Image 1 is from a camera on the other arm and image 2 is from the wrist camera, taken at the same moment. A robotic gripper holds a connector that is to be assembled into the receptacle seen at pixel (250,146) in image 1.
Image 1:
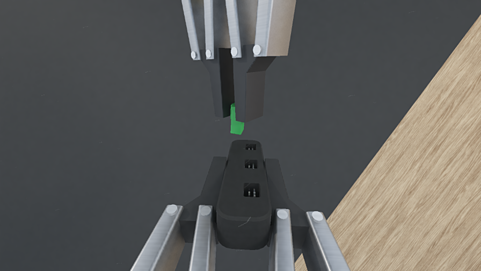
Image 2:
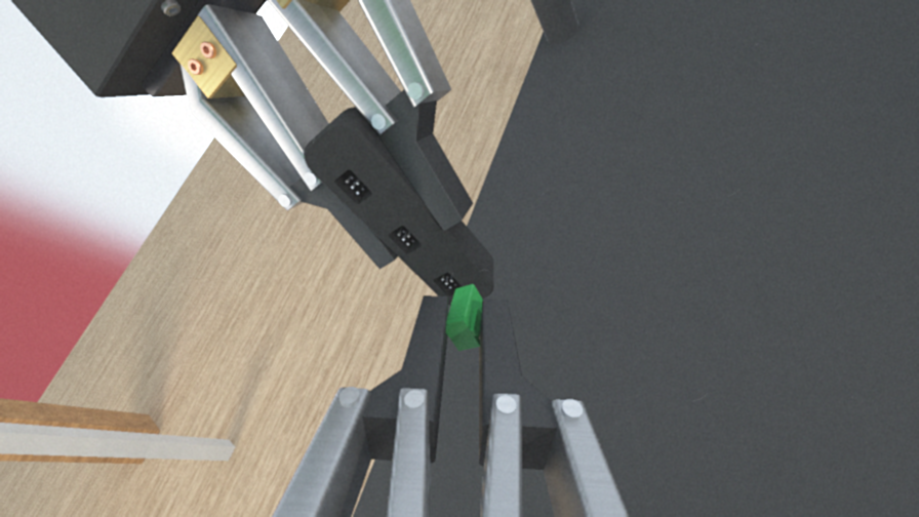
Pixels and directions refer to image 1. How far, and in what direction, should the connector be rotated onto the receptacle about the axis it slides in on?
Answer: 9 degrees counterclockwise
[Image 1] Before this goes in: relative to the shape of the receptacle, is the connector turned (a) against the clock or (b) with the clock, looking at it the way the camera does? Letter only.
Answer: b
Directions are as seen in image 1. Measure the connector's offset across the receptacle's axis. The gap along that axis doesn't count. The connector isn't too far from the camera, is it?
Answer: Yes, it is.
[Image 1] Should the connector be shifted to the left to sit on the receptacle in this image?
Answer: No
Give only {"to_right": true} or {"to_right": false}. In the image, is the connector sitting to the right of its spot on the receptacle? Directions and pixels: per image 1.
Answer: {"to_right": false}
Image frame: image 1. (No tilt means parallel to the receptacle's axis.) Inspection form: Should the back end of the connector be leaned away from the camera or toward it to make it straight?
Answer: The back end should be leaned 6° away from the camera.
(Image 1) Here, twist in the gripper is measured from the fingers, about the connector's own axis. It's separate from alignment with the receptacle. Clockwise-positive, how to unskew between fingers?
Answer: +29°
